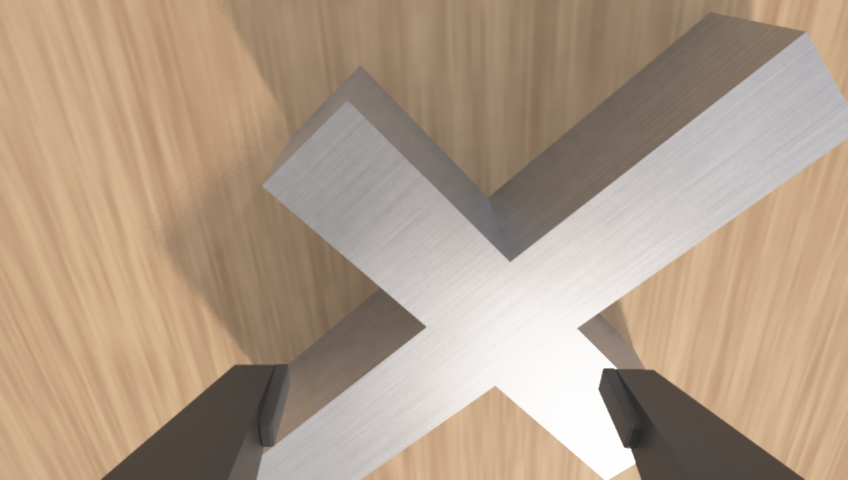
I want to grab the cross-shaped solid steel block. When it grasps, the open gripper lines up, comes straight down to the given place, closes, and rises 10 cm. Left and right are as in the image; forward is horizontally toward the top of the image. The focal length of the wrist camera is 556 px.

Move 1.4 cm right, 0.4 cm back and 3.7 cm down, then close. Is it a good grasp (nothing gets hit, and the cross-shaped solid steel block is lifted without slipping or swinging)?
Yes.

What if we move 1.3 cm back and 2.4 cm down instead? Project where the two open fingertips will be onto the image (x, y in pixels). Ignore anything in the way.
(314, 348) and (561, 351)

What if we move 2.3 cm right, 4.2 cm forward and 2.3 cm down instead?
(409, 119) and (711, 129)

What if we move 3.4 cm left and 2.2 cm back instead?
(135, 459) and (425, 461)

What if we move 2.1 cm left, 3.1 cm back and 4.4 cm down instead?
(256, 354) and (464, 357)

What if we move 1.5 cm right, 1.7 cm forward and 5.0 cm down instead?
(377, 187) and (605, 193)

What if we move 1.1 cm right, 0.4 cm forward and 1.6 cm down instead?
(351, 305) and (627, 310)

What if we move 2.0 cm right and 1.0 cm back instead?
(399, 410) and (692, 412)
